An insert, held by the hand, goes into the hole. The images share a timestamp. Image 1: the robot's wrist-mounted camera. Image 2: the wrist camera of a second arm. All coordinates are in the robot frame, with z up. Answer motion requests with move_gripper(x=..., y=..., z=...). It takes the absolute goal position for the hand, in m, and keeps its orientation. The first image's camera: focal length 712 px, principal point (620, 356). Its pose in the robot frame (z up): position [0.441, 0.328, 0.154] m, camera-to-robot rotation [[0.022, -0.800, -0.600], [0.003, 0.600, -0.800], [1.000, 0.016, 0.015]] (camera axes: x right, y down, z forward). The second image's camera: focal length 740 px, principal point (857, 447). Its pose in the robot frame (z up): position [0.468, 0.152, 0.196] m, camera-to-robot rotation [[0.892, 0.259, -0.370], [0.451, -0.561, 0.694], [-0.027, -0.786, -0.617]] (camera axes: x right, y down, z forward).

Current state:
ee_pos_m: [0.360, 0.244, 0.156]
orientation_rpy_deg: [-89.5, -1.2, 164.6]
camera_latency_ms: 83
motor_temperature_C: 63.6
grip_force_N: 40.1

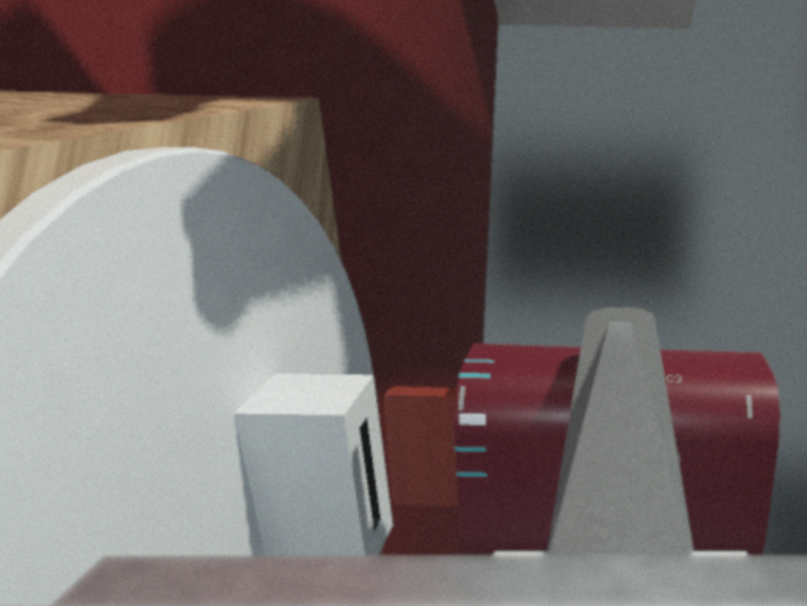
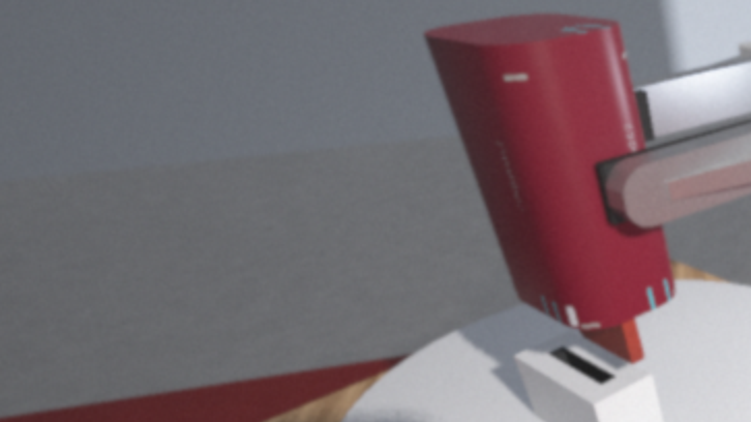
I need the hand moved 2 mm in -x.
move_gripper(x=0.358, y=0.244, z=0.156)
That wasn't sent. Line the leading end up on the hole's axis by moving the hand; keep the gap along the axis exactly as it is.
move_gripper(x=0.351, y=0.242, z=0.156)
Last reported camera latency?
83 ms
